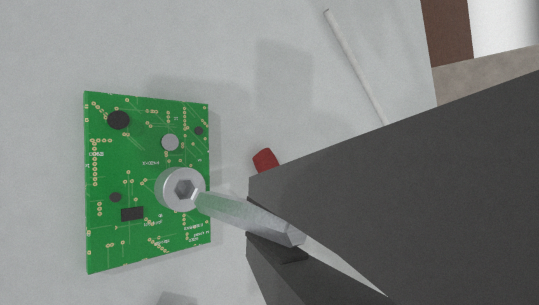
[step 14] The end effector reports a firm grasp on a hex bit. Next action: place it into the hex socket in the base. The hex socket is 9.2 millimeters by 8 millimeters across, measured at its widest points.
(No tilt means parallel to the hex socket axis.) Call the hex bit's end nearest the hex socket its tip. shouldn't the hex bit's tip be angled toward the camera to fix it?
yes
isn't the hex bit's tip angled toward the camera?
no
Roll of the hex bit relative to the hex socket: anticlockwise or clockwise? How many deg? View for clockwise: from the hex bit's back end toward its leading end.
2° clockwise
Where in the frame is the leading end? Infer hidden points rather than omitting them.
(204, 201)
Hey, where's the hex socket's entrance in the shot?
(185, 189)
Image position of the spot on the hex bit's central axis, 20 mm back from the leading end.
(232, 210)
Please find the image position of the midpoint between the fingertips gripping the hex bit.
(257, 214)
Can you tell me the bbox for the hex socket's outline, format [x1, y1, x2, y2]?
[175, 179, 195, 199]
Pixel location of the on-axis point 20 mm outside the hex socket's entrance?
(208, 195)
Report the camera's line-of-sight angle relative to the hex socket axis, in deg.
24
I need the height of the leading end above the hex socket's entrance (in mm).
19.4
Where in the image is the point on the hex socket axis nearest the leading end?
(208, 194)
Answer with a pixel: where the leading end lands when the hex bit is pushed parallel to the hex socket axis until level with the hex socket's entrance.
(182, 195)
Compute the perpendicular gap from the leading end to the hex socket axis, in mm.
2.6
